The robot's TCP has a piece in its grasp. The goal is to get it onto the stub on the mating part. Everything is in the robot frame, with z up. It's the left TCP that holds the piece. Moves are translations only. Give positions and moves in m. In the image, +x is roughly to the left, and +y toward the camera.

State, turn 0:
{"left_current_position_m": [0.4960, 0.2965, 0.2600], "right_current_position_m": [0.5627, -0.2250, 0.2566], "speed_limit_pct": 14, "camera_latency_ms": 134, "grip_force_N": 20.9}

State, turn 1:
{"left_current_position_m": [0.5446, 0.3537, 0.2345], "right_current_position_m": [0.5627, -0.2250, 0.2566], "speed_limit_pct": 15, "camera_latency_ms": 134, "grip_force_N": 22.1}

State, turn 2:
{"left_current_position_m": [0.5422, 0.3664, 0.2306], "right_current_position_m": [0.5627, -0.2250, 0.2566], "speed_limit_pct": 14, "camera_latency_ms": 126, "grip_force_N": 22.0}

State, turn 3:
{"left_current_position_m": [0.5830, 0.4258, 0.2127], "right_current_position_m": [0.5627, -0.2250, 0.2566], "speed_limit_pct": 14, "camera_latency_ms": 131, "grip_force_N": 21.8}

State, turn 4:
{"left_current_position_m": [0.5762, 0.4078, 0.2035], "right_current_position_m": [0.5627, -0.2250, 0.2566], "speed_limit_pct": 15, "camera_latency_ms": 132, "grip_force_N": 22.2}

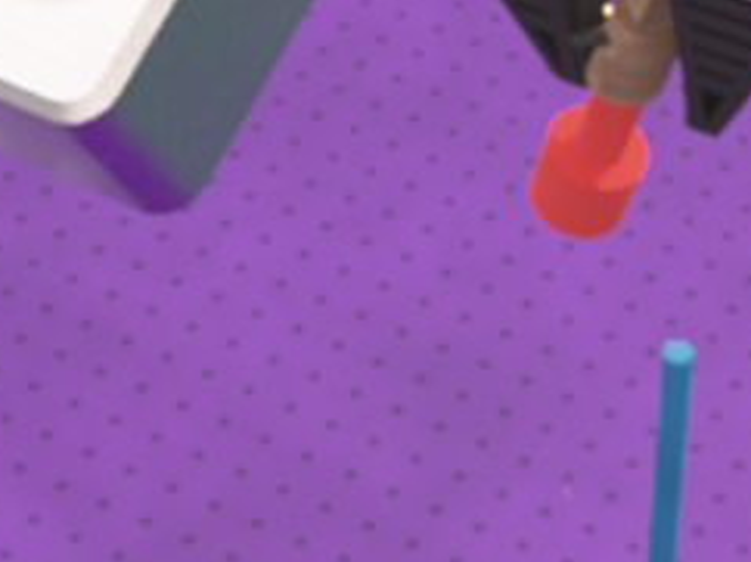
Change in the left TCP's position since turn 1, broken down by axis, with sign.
[0.0316, 0.0541, -0.0310]

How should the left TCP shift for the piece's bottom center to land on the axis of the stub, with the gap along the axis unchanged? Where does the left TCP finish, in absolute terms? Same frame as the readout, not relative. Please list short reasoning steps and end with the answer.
Now at [0.5762, 0.4078, 0.2035]
Move by [-0.0180, 0.0077, 0.0000]
x: 0.5762 - 0.0180 = 0.5582
y: 0.4078 + 0.0077 = 0.4155
z: 0.2035 + 0.0000 = 0.2035
Answer: [0.5582, 0.4155, 0.2035]
